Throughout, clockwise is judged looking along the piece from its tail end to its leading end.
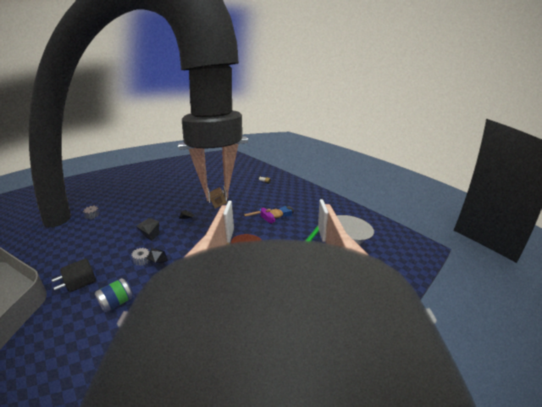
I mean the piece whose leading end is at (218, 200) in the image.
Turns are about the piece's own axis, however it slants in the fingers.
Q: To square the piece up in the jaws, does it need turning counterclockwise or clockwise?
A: counterclockwise
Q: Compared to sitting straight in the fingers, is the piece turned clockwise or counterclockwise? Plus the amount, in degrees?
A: clockwise, 20°
